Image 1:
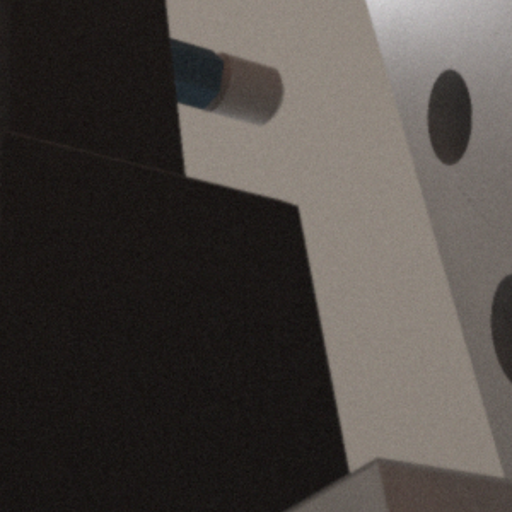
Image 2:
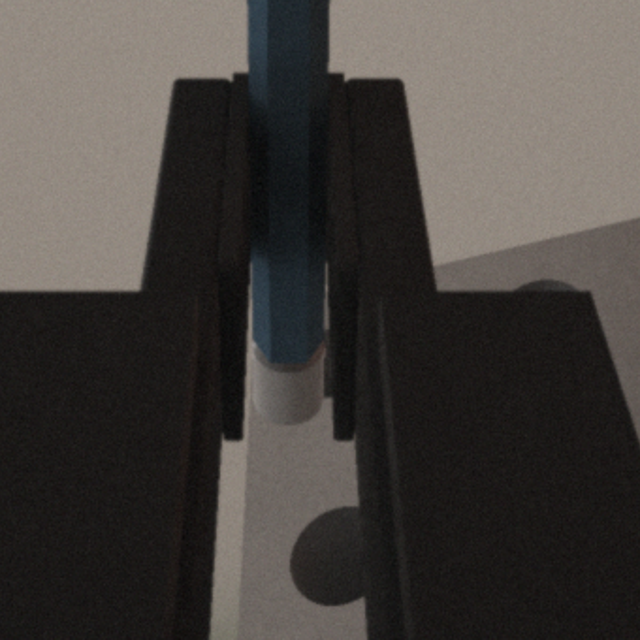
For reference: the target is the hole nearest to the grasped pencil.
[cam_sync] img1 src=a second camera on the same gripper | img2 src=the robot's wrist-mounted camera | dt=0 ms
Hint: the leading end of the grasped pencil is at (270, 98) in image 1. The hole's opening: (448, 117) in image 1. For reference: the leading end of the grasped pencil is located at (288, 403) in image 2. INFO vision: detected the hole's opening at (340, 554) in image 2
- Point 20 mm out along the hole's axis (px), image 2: (294, 451)
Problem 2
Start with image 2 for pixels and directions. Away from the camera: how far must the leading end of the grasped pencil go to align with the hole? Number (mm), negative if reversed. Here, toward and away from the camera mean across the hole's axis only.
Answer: 0
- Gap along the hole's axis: 27 mm
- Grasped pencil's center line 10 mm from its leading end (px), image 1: (210, 80)
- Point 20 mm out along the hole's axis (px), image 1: (318, 110)
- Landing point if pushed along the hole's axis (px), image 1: (451, 107)
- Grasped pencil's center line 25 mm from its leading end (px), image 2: (288, 242)
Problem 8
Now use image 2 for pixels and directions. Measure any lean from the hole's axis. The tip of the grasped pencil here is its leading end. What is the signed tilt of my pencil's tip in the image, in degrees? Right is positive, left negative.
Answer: -17°
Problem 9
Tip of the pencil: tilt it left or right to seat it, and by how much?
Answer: Right by 17°
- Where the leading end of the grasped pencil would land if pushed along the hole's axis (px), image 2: (351, 547)
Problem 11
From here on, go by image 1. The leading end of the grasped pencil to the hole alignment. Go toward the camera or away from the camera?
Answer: Away
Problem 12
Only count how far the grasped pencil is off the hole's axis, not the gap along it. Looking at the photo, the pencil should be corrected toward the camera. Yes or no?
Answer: No
